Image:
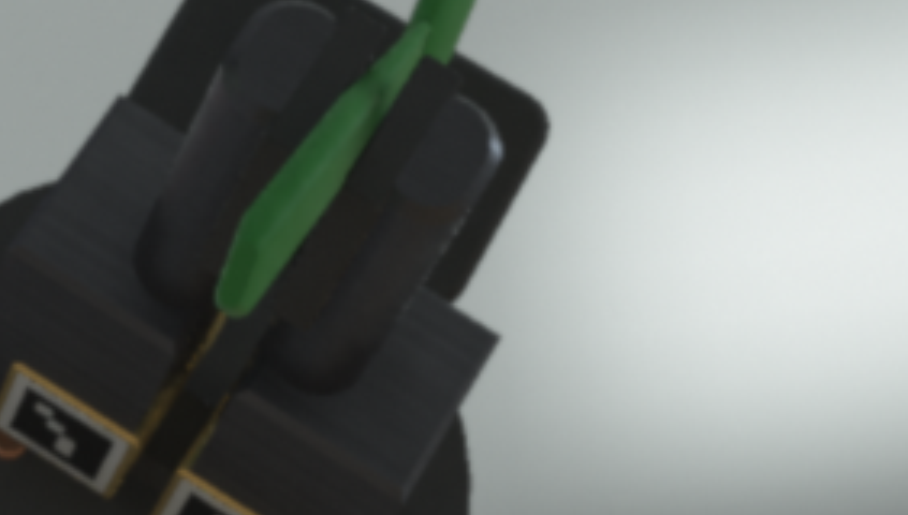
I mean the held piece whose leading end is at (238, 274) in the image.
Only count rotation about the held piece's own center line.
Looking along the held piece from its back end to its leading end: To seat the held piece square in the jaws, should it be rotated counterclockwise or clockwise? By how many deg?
11° counterclockwise
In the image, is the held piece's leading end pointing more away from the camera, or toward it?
toward
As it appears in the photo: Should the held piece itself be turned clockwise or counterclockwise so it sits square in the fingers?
clockwise
